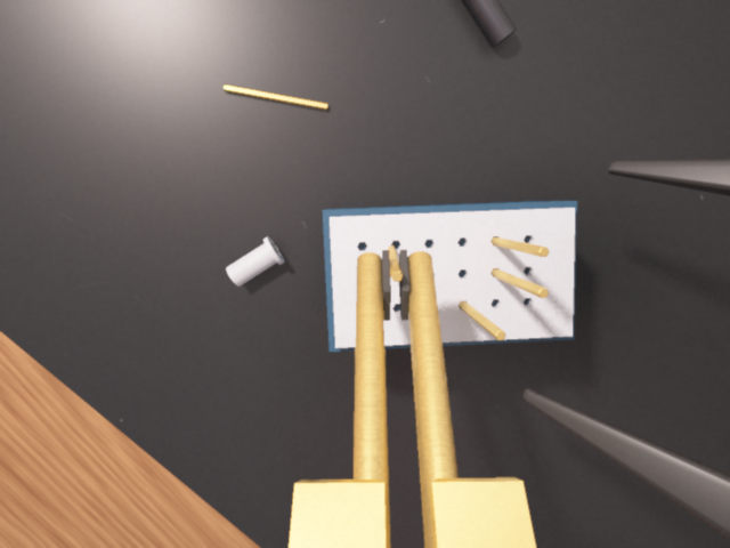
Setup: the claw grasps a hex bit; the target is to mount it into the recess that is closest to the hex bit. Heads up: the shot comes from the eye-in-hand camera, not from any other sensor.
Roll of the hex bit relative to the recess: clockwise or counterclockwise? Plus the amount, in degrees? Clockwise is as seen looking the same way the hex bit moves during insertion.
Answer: Can't tell exactly from this view: somewhere between 25° clockwise and 6° counterclockwise. A closer look or another angle would help.
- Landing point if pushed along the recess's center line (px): (391, 249)
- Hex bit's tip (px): (391, 249)
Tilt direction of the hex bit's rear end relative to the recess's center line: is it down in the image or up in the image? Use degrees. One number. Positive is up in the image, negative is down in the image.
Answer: -4
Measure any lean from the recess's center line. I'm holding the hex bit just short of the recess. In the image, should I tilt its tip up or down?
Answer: Down
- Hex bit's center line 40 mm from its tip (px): (395, 271)
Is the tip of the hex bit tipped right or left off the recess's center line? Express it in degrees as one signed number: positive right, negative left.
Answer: 4
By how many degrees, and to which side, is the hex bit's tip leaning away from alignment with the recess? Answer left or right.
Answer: 4 degrees, right
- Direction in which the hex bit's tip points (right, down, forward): [0.02, -0.20, 0.98]
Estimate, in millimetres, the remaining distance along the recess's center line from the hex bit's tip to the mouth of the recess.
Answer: Hard to tell from nearly end-on: about 0 to 5 mm. A side view would settle it.
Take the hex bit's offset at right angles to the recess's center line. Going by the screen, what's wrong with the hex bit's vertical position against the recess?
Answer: It's low
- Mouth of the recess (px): (396, 245)
